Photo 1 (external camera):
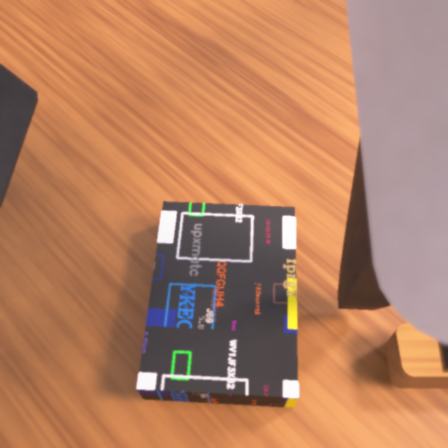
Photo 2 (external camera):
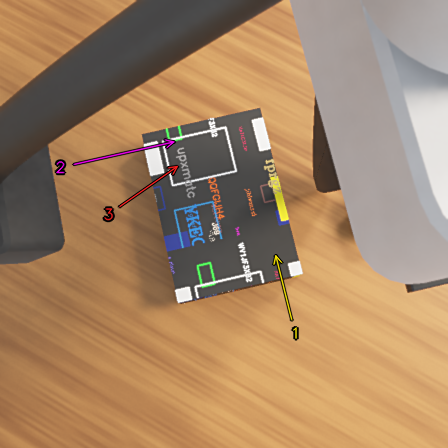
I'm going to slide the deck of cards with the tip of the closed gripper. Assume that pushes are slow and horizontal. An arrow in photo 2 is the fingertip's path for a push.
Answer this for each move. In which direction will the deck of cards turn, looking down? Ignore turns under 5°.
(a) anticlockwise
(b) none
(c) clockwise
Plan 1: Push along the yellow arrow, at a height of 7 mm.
a
